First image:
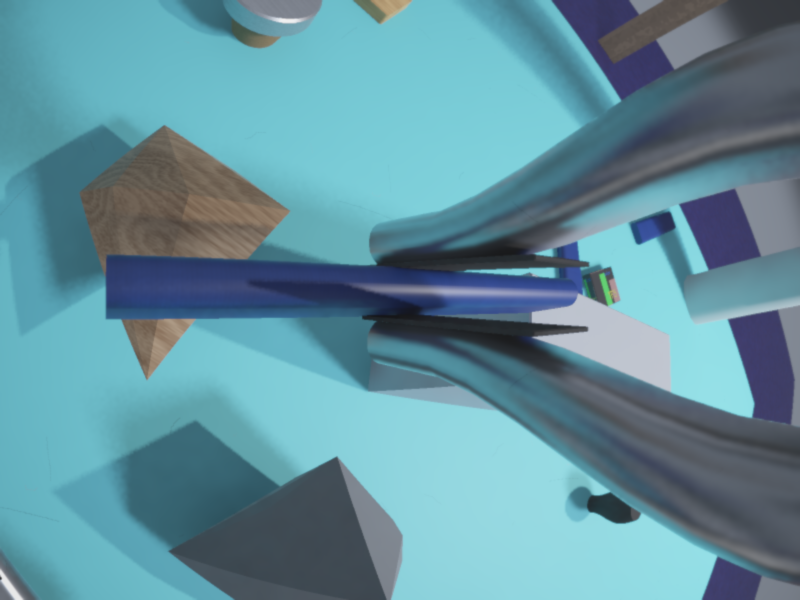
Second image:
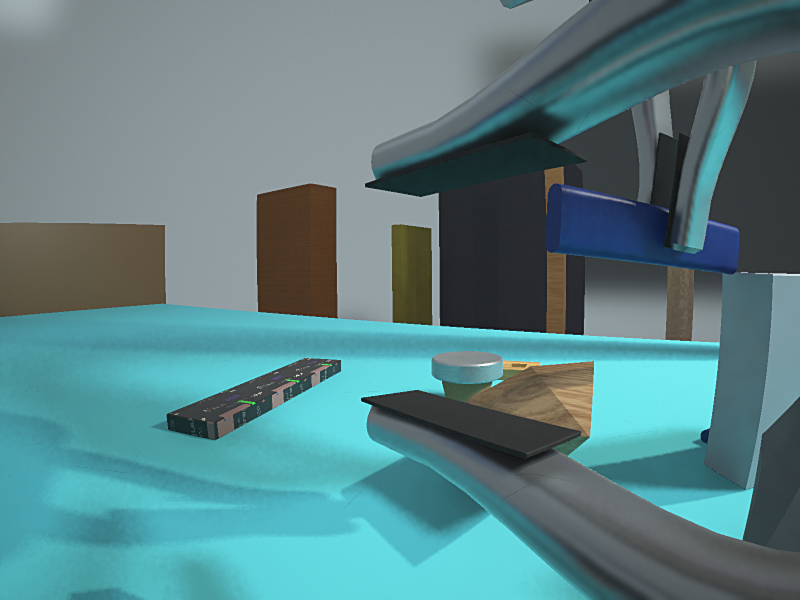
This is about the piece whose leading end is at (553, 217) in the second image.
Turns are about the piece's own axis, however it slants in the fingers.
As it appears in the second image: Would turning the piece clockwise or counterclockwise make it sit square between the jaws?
clockwise
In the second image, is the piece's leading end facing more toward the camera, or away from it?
toward
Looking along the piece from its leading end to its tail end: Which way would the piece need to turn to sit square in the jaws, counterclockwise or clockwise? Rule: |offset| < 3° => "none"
clockwise
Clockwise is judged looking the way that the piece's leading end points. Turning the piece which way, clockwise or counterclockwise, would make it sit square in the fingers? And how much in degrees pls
9° counterclockwise
